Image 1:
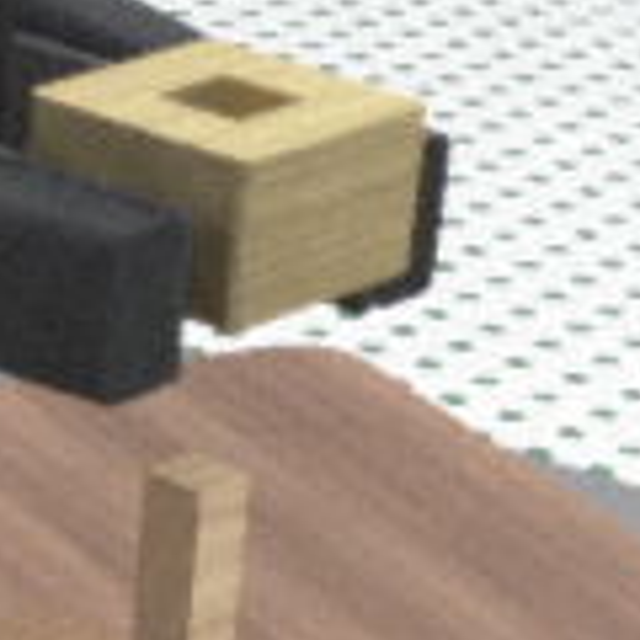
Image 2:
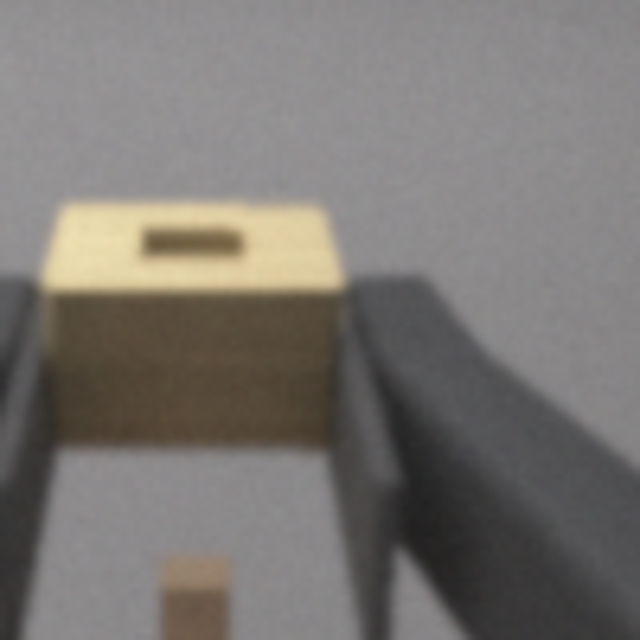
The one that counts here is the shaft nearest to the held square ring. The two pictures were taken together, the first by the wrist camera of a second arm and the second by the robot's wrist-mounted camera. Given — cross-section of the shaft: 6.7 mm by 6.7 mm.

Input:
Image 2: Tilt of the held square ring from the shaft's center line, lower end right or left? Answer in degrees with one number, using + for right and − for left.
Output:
0
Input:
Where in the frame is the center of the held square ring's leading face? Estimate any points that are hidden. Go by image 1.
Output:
(214,266)
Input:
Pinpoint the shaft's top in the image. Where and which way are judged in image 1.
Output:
(197,471)
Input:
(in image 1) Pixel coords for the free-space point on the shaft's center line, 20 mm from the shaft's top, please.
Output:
(217,253)
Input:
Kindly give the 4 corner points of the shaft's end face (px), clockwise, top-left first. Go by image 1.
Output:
(144,470), (193,451), (249,473), (201,492)
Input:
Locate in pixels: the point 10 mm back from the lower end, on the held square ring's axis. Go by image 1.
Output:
(225,152)
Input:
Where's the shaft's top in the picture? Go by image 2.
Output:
(196,572)
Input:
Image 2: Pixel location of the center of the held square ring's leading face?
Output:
(191,397)
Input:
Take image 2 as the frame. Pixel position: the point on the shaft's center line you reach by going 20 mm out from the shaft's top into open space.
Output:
(198,380)
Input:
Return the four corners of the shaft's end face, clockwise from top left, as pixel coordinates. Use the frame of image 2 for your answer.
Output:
(162,555), (230,556), (231,590), (160,589)
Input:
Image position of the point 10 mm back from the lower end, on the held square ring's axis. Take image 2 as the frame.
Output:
(192,293)
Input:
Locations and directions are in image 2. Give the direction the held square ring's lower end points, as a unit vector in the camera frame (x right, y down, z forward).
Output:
[-0.01, 0.93, 0.38]
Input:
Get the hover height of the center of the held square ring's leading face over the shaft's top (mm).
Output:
18.5 mm
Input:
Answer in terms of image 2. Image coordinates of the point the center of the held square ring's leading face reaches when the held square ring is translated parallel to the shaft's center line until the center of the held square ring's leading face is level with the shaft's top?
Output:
(190,575)
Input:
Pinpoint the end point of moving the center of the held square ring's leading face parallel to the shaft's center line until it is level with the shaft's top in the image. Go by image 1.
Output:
(196,467)
